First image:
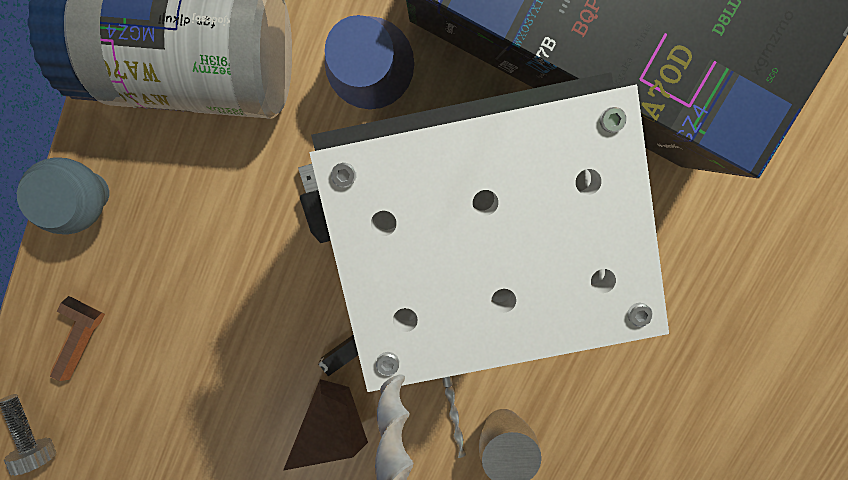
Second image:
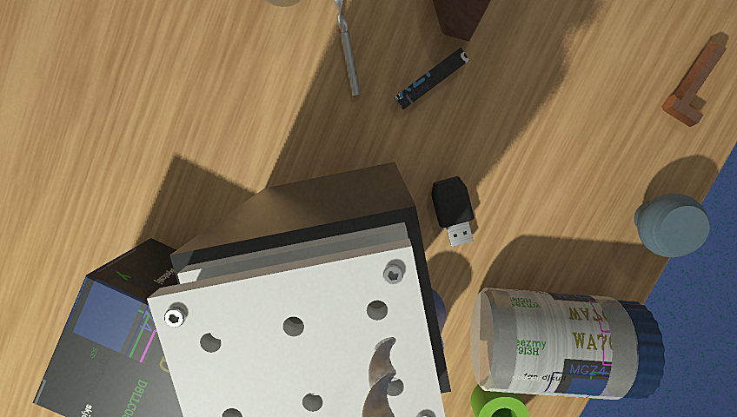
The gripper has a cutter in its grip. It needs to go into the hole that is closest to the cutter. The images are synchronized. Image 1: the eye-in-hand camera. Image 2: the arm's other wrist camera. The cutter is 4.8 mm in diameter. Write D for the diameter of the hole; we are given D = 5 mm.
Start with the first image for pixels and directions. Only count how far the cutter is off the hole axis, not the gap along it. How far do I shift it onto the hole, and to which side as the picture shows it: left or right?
0.8 mm to the right

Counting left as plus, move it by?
-0.8 mm

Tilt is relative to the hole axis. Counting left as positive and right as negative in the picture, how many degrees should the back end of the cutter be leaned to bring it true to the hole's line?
4°

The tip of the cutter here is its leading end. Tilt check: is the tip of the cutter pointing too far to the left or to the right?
left

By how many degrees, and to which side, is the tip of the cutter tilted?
4° to the left

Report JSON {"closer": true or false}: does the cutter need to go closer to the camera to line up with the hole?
{"closer": true}
